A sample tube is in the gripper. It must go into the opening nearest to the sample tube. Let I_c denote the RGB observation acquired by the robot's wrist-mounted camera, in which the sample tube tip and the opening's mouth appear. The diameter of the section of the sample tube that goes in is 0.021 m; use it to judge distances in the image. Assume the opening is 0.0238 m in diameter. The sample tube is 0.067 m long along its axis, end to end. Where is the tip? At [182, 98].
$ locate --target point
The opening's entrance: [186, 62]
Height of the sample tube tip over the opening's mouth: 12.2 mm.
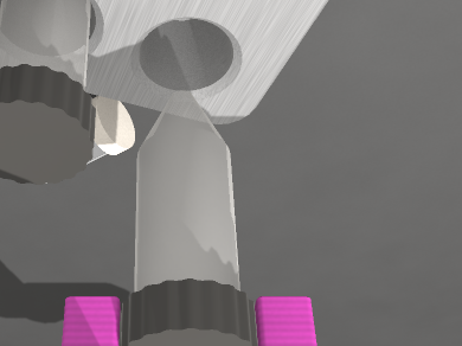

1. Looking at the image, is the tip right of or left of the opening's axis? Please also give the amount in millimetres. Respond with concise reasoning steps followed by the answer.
Tip at [182, 98], opening at [186, 62]
Gap along the axis ≈ 12.2 mm
Pushed straight in, it lands at [180, 62]
Its miss has a component of 5.4 px left
Scale that way ≈ 4.02 px/mm
Offset = 5.4 / 4.02 = 1.3 mm
Answer: Left, 1.3 mm
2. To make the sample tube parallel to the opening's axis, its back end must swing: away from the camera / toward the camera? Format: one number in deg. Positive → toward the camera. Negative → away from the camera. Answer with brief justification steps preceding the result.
Tip at [182, 98]
50 mm back along its center line: [186, 278]
If it were straight, that would be at [188, 278]
The difference has a component of 0.0 px toward the camera
At about 2.49 px/mm, that's 0.0 / 2.49 = 0.0 mm
Its back end leans asin(0.0 / 50) = 0° that way
Answer: 0
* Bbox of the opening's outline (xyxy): [138, 24, 234, 96]
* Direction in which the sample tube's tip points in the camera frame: [0.00, -0.84, 0.55]
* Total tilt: 0 degrees
